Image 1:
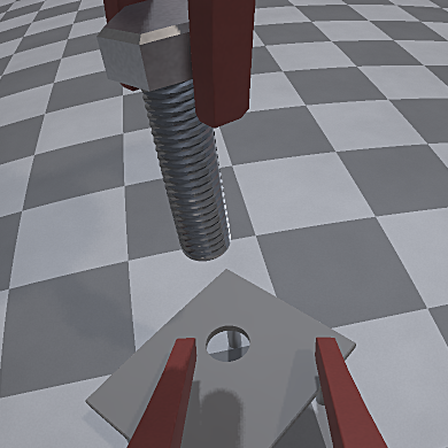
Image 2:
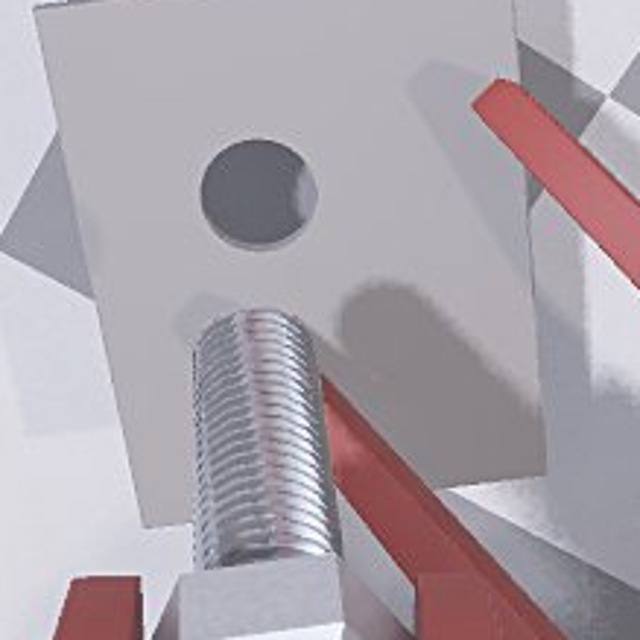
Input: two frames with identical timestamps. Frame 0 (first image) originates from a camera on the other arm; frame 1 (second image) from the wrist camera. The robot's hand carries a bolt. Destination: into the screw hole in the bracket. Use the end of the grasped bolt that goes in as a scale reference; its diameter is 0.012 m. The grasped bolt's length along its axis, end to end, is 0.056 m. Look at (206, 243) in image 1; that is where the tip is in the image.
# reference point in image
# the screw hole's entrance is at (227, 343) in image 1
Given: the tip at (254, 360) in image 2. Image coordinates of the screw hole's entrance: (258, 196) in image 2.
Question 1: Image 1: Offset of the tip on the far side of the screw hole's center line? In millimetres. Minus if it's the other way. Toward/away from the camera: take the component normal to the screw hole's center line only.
-0.2
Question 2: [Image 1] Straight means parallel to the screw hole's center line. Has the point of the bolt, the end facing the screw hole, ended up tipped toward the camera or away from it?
Away from it
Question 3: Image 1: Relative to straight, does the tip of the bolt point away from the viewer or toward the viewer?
away
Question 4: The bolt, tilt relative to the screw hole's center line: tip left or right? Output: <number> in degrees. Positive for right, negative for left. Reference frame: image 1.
+3
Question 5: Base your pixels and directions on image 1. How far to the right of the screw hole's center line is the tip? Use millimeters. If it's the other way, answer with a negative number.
-1.9
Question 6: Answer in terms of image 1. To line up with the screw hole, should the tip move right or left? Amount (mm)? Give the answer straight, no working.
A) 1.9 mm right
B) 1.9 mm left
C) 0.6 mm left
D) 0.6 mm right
A
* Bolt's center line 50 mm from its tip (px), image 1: (166, 43)
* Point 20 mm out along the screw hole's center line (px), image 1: (221, 299)
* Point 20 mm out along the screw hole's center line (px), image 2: (261, 261)
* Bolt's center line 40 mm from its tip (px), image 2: (272, 613)
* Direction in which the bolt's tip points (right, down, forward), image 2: [-0.09, -0.58, 0.81]
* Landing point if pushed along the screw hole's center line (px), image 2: (250, 210)
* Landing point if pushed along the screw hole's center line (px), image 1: (221, 344)
